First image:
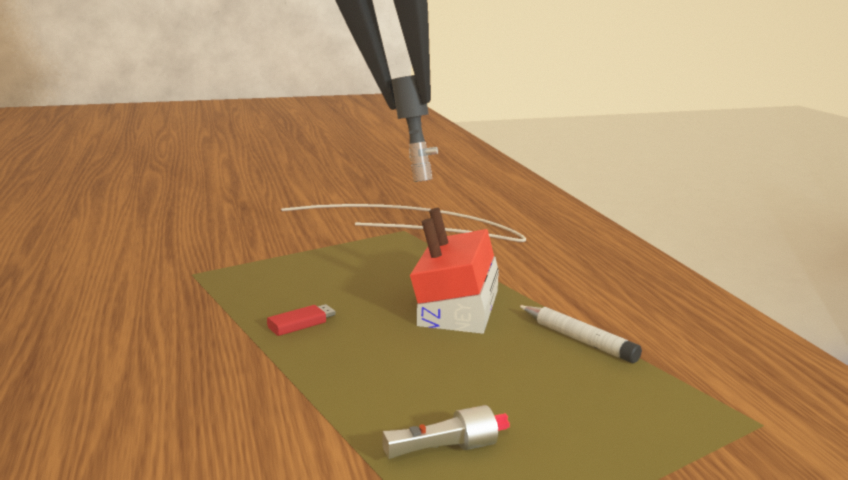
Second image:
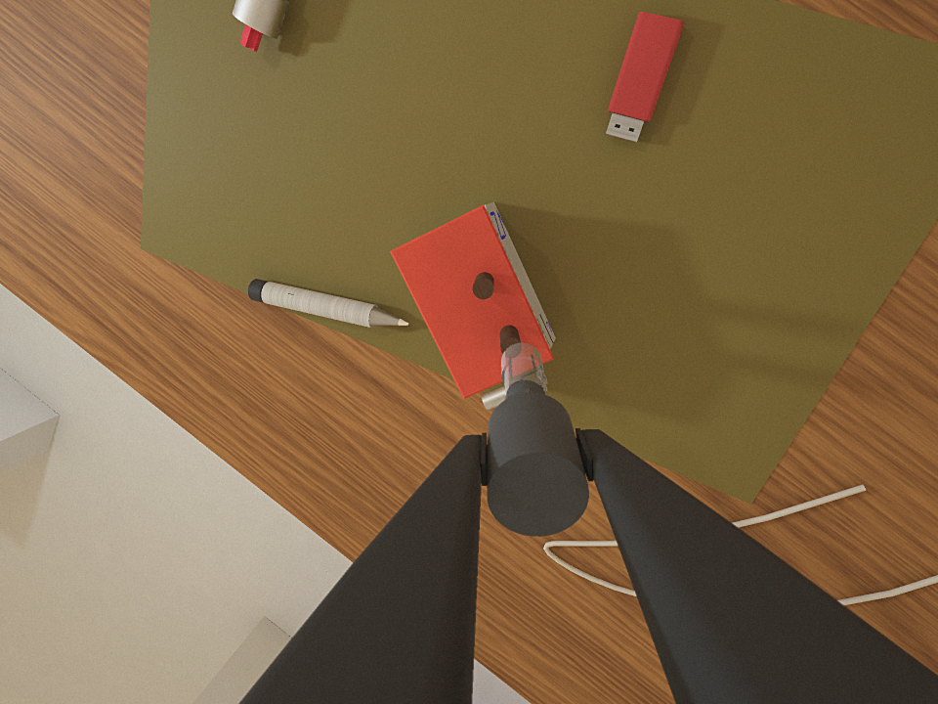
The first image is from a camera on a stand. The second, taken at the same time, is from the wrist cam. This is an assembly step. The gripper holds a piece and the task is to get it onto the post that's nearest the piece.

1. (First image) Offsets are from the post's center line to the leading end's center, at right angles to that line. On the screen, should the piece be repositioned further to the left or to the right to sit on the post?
It should be repositioned further to the right.

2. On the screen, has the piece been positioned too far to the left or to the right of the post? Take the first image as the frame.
It has been positioned too far to the left.

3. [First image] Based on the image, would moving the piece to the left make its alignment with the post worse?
Yes

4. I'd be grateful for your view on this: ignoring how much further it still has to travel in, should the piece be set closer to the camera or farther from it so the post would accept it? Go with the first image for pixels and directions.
closer

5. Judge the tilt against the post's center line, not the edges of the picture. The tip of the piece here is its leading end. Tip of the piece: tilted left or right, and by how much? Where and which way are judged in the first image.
Left by 6.2°

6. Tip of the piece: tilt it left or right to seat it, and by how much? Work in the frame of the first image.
Right by 6.2°

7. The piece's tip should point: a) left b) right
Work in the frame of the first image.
b

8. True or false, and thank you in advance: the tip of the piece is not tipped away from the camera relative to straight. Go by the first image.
True

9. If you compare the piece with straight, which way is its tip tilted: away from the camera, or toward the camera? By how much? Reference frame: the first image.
Toward the camera, 7.4 degrees

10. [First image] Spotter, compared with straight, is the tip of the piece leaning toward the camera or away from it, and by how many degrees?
Toward the camera, 7.4°
